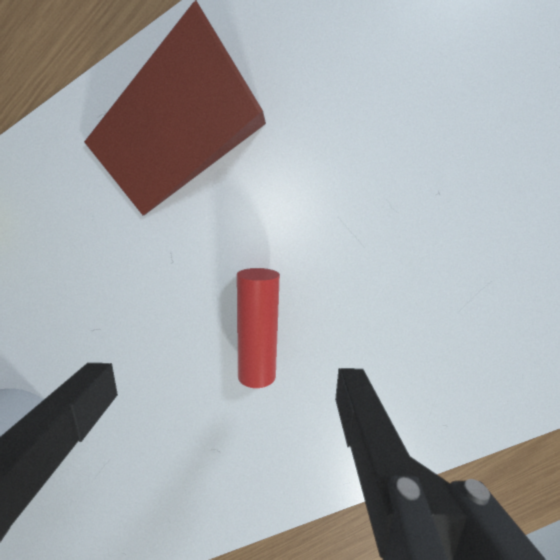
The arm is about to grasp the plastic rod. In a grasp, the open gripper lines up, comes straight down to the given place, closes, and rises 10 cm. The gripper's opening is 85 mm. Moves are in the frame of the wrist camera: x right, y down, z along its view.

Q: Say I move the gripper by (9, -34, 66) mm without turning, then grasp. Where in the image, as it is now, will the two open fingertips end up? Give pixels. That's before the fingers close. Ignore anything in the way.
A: (192, 286) and (330, 289)

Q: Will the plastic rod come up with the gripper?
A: Yes

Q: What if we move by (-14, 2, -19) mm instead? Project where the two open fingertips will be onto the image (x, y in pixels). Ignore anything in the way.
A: (39, 406) and (305, 411)

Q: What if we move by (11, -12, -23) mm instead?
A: (108, 364) and (388, 370)
